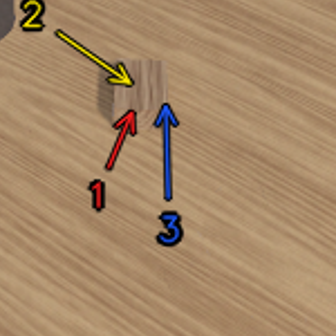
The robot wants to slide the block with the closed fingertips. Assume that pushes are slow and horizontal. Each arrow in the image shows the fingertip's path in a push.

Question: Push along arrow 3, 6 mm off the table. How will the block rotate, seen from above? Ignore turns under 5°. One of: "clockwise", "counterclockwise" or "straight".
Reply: counterclockwise
